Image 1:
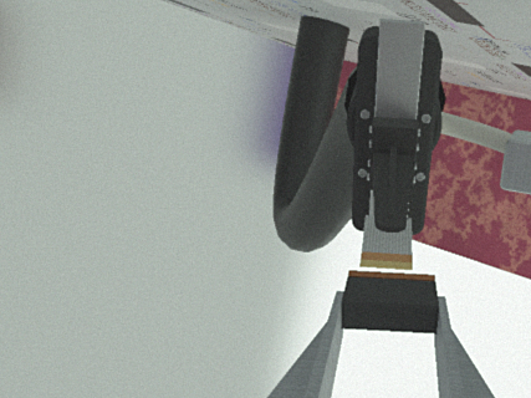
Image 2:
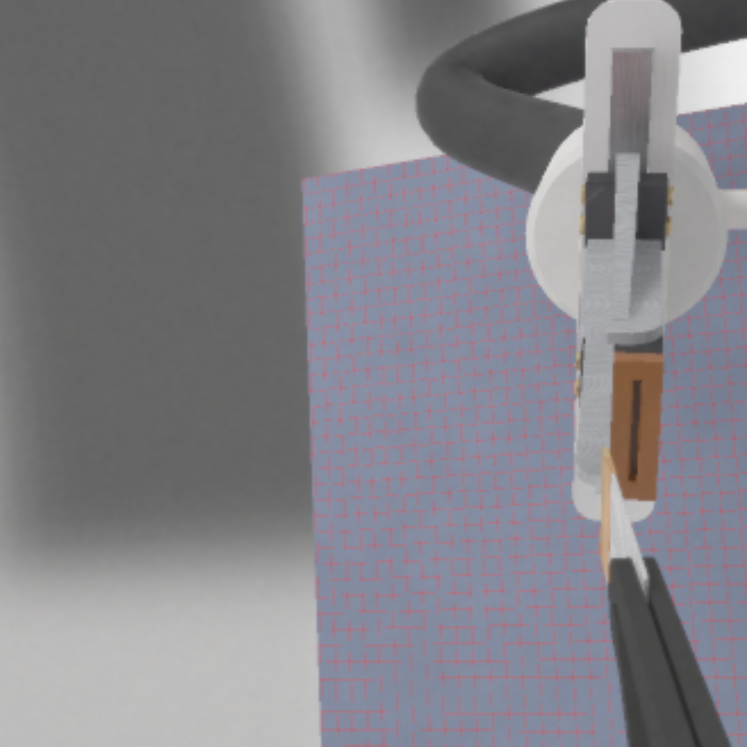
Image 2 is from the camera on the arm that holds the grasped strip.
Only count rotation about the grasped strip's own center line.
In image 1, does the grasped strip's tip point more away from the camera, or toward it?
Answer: Toward
